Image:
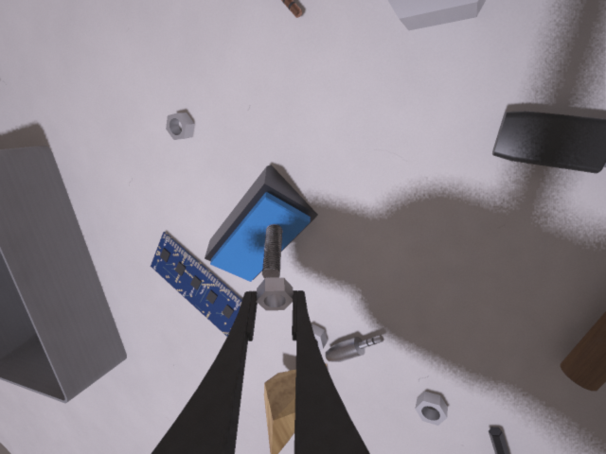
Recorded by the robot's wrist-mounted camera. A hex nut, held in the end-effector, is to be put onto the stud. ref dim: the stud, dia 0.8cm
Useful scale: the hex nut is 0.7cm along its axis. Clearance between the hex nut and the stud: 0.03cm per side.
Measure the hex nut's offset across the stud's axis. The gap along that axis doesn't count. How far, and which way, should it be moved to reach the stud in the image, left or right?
2.0 mm left
